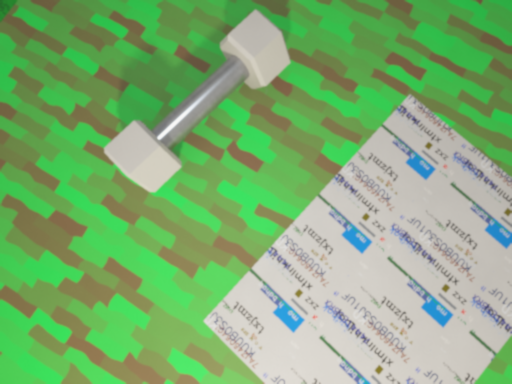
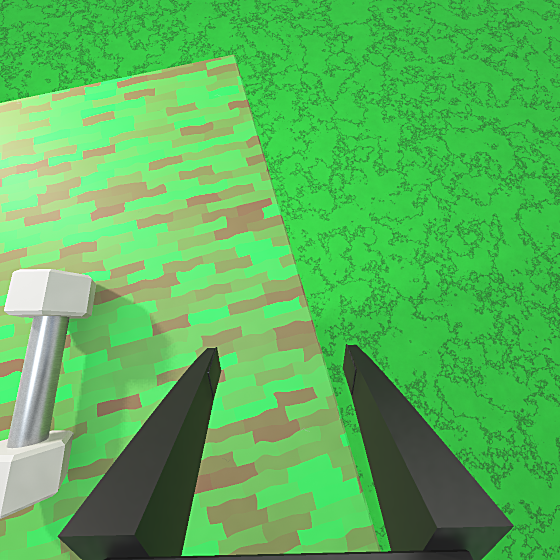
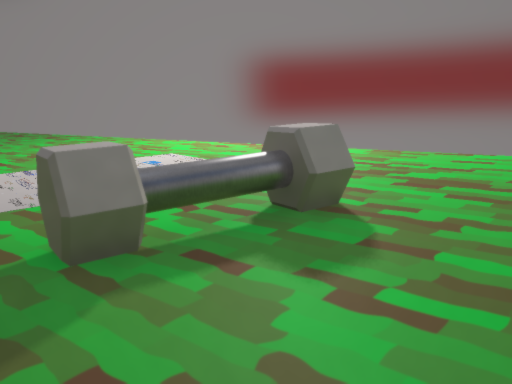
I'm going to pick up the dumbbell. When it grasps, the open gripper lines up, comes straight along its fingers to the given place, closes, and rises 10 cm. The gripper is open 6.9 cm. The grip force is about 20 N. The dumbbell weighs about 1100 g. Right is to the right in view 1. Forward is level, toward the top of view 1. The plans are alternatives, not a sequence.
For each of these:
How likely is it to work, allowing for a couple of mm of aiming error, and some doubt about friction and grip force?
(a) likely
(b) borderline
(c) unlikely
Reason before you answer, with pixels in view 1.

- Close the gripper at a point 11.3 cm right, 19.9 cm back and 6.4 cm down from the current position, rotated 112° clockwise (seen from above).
Open fingertips: (100, 187) and (179, 154)
Their height above the table: 4.2 cm
Way in: clear.
The fingers overlap it by 1.0 cm from their tips.
They meet a corner or a slope.
That's too steep for friction to hold.
Answer: c

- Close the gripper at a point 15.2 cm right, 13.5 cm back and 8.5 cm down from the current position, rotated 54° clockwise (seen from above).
Open fingertips: (188, 143) and (201, 73)
Their height above the table: 2.1 cm
Way in: a finger hits the dumbbell at (242, 51).
Answer: c

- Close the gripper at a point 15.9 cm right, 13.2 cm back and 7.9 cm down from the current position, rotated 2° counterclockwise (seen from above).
Open fingertips: (174, 78) and (228, 127)
Their height above the table: 2.6 cm
Way in: clear.
The fingers overlap it by 2.3 cm from their tips.
Width at the pads: 2.3 cm
Once gripped, the pads press on it head-on.
Weight: about 1100 g
Center of mass: (201, 102)
The pads can hold that.
Answer: a
